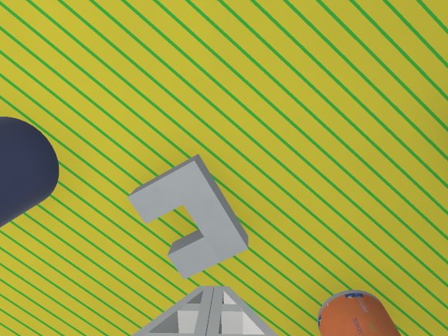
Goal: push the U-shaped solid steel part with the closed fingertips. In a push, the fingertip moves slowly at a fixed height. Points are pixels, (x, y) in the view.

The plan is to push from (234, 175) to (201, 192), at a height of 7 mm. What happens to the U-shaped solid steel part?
It slides, and turns counterclockwise by about 20° (seen from above).
